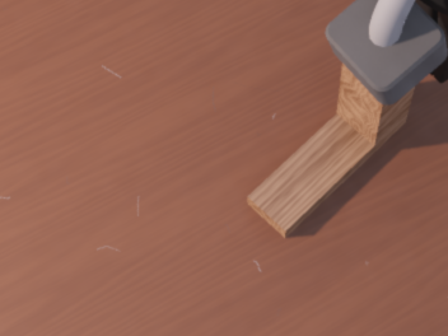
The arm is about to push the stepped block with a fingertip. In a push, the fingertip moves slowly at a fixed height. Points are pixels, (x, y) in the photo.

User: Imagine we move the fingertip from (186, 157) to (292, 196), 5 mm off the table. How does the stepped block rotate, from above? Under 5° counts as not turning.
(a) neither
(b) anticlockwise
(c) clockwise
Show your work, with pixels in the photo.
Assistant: In the photo, it goes mostly right.
The center of mass is at (357, 116). Projected to the push's height, it's at (355, 133).
The push's line passes below the center of mass.
Pushing right, below the center of mass, turns it counterclockwise.
Answer: b
